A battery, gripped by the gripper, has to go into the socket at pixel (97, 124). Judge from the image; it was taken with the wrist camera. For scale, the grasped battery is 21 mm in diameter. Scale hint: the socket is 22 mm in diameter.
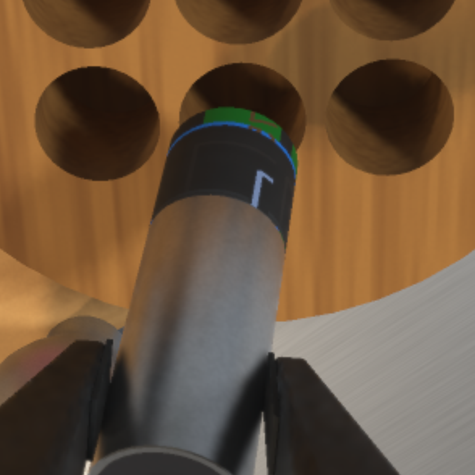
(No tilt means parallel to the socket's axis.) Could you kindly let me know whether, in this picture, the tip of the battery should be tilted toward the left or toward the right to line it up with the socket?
The tip should be tilted toward the left.
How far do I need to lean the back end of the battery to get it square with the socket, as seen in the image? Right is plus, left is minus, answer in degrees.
4°
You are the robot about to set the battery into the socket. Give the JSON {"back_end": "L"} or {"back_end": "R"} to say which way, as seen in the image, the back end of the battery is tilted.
{"back_end": "L"}
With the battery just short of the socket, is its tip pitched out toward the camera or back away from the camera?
Out toward the camera
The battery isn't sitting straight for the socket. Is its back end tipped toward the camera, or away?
Away
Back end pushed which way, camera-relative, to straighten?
Toward the camera.
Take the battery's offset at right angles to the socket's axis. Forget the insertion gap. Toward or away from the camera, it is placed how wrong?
Too much toward the camera
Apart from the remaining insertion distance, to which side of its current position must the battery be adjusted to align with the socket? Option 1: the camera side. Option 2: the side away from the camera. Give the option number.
2
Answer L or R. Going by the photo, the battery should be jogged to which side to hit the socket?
L
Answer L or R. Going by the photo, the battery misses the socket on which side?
R
